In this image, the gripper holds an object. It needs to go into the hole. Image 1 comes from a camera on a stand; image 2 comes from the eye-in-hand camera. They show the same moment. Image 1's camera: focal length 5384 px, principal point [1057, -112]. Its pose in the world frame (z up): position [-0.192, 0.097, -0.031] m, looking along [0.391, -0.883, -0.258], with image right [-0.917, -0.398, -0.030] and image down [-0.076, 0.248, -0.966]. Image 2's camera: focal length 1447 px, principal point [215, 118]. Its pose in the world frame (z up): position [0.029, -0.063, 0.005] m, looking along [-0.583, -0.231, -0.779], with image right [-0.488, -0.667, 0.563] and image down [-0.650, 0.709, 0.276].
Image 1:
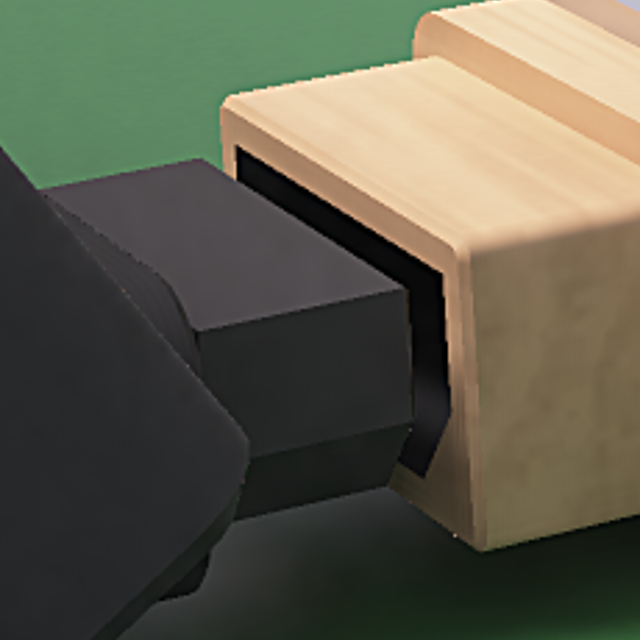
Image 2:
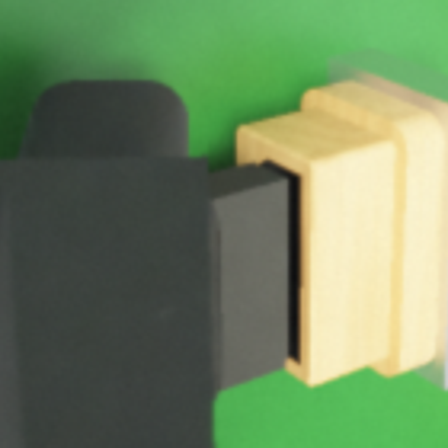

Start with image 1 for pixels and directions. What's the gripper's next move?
It's lined up and straight, so push it straight in.
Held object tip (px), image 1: [311, 326]
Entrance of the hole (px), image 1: [342, 317]
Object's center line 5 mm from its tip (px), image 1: [203, 349]
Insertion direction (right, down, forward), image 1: [0.85, -0.16, 0.49]
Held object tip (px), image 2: [261, 258]
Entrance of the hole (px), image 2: [272, 256]
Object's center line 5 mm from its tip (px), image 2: [222, 270]
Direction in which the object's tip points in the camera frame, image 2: [0.83, -0.20, 0.53]
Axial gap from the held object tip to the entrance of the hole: 1.4 mm
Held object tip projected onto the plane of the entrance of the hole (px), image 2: [271, 255]
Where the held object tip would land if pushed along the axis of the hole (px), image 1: [341, 320]
